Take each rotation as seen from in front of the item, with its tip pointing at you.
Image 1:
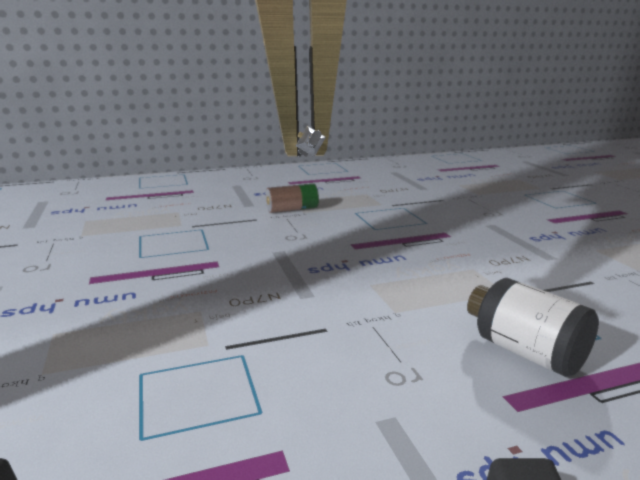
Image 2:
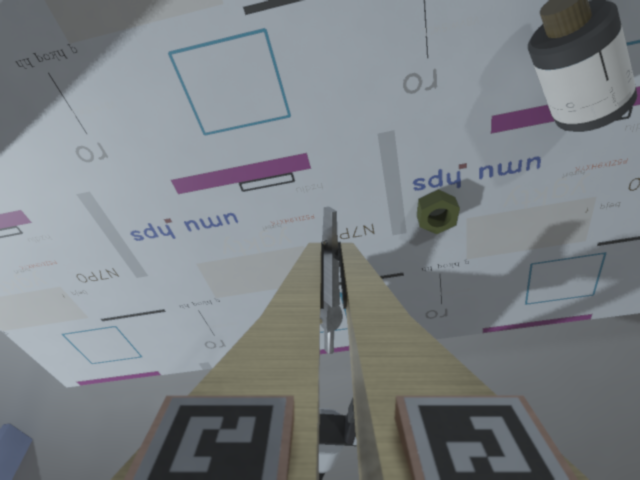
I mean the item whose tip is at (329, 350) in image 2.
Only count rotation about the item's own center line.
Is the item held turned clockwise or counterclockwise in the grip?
clockwise
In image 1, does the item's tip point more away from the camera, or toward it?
toward
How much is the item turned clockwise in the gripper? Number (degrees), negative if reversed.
32
